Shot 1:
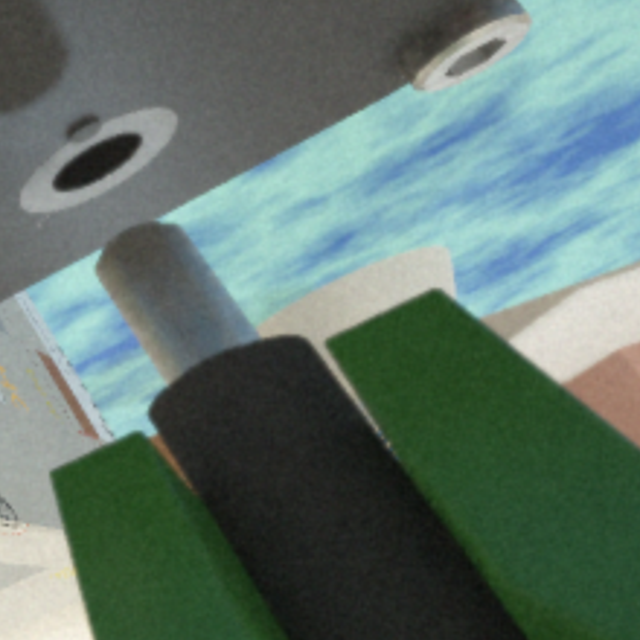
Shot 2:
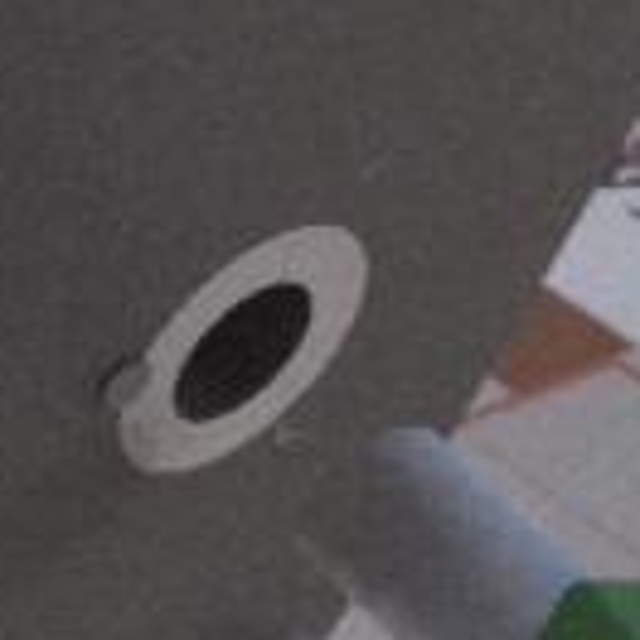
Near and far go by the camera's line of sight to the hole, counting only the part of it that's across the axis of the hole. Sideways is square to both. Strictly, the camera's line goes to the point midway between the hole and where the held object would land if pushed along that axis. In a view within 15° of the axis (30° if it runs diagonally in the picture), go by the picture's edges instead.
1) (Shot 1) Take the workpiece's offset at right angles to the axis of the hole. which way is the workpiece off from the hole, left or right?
left
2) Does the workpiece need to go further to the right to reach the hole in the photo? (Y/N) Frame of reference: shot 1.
Y
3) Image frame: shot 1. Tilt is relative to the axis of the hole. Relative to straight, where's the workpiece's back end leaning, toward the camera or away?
It's leaning toward the camera.
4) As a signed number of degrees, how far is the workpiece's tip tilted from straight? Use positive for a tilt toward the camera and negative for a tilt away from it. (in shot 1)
-7°
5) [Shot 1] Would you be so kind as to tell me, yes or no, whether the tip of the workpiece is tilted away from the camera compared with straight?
Yes
